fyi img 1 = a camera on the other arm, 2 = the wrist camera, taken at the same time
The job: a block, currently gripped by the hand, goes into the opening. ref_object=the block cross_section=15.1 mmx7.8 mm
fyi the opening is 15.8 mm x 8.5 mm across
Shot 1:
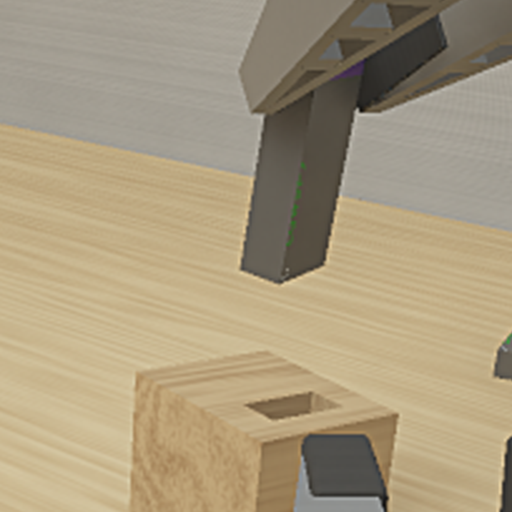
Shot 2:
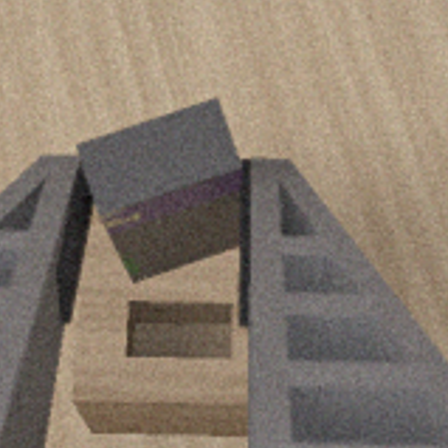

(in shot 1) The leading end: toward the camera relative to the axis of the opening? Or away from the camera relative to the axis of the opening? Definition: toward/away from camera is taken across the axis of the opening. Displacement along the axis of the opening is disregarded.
Away

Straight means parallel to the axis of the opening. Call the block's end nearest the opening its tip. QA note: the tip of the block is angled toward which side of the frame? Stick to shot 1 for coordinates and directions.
Left

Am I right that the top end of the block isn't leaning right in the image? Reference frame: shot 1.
No

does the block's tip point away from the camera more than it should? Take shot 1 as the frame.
yes

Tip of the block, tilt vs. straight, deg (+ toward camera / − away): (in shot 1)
-5°

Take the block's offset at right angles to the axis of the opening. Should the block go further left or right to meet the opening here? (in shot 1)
right

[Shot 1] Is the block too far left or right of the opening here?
left

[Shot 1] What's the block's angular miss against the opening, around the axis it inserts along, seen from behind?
20 degrees counterclockwise

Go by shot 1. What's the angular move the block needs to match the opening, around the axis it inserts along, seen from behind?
20 degrees clockwise

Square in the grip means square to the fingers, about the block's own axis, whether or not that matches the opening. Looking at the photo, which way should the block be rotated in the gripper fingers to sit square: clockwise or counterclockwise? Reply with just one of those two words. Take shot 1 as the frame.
clockwise

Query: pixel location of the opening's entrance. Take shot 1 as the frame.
(293, 405)

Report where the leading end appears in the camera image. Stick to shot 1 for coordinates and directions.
(282, 268)

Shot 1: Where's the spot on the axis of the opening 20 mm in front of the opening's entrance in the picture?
(306, 291)

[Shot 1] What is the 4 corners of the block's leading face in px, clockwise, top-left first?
(239, 270), (286, 252), (324, 266), (279, 285)

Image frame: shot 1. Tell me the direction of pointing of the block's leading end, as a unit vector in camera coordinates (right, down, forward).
[-0.15, 0.83, 0.53]

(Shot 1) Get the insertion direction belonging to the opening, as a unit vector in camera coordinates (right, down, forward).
[-0.08, 0.89, 0.45]

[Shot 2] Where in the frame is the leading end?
(177, 237)

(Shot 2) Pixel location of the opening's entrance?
(179, 329)

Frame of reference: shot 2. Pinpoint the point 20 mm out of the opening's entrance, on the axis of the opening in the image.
(174, 292)

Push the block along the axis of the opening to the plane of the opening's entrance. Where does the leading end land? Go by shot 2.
(183, 284)

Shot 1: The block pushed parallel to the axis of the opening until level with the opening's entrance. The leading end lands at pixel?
(270, 392)

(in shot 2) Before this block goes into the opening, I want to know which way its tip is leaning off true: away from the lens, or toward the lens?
Away from the lens

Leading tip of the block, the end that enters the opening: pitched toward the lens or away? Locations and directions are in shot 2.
Away
